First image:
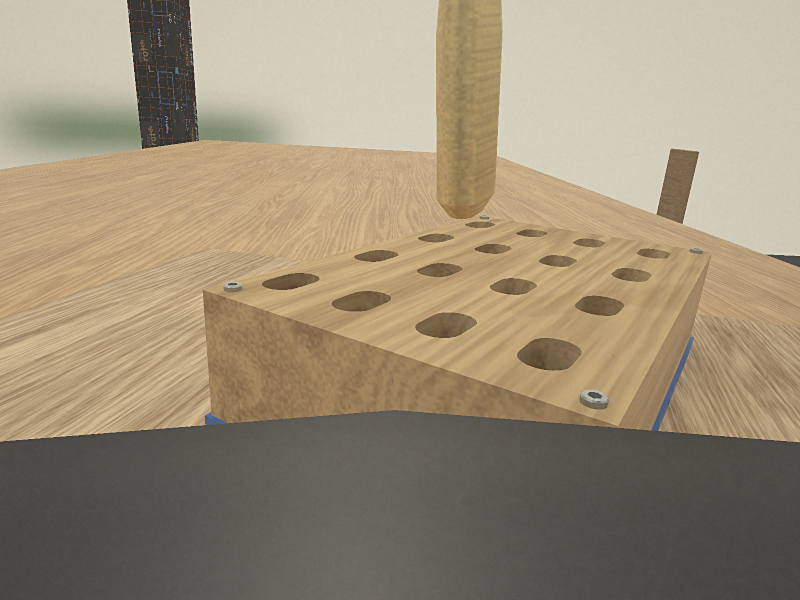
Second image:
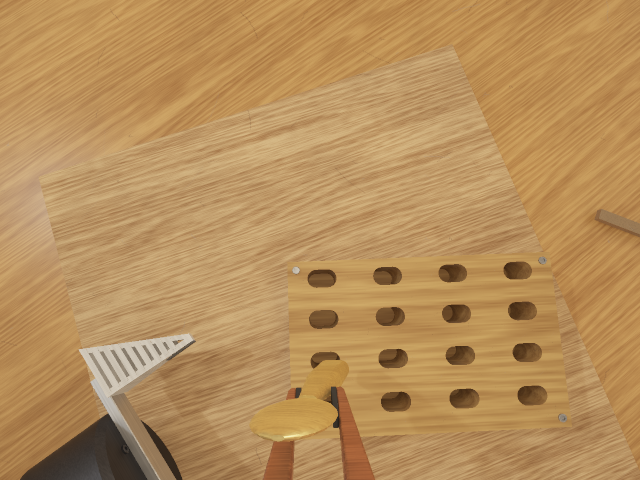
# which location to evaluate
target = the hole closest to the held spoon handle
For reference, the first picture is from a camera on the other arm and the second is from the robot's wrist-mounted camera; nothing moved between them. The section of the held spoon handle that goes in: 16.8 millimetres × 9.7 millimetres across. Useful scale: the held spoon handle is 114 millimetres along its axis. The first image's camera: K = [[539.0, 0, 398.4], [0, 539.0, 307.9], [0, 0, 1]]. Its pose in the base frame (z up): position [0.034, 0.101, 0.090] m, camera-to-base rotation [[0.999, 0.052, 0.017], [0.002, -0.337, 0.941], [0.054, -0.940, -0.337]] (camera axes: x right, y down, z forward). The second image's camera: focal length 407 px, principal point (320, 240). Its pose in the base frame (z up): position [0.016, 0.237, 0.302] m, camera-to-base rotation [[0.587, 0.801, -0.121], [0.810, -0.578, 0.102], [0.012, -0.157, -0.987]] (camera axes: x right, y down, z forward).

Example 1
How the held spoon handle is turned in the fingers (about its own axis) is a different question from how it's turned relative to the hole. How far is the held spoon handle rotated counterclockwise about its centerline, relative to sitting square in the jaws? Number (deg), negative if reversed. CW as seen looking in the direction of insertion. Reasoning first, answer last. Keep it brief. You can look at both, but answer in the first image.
Across its leading end, its midline runs from (454, 210) to (477, 214)
Square in the fingers, that would run from (454, 210) to (477, 214)
So it's rolled about 0°
So: 0
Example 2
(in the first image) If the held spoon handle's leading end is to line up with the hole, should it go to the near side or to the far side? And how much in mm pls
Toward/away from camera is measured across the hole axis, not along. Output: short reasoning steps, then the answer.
Leading end at (466, 212), hole at (446, 324)
Gap along the axis ≈ 26.5 mm
Pushed straight in, it lands at (455, 319)
Its miss has a component of 5.7 px to the far side
Scale that way ≈ 1.45 px/mm
Offset = 5.7 / 1.45 = 3.9 mm
So: near side, 3.9 mm
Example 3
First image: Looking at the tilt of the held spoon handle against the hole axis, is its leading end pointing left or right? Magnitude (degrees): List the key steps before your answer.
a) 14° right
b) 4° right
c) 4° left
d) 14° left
Leading end at (466, 212)
30 mm back along its center line: (469, 70)
If it were straight, that would be at (479, 70)
The difference has a component of 10.5 px left
At about 4.85 px/mm, that's 10.5 / 4.85 = 2.2 mm
Its rear end leans asin(2.2 / 30) = 4° that way, so its leading end points right
So: b
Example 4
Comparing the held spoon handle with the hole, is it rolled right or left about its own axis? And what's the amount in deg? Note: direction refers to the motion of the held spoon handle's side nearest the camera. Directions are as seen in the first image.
left, 1°
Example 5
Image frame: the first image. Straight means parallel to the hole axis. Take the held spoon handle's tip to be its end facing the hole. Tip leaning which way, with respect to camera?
Away from the camera.
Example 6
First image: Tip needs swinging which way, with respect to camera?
Toward the camera.
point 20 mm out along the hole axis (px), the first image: (453, 242)
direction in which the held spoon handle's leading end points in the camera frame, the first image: [0.04, 0.87, 0.49]
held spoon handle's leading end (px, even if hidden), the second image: (334, 367)
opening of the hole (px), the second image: (325, 361)
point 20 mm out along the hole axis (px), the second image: (326, 366)
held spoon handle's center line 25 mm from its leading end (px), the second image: (327, 376)
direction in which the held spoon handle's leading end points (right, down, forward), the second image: [0.17, 0.14, 0.98]
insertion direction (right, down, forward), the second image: [-0.01, 0.16, 0.99]
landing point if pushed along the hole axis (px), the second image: (332, 361)
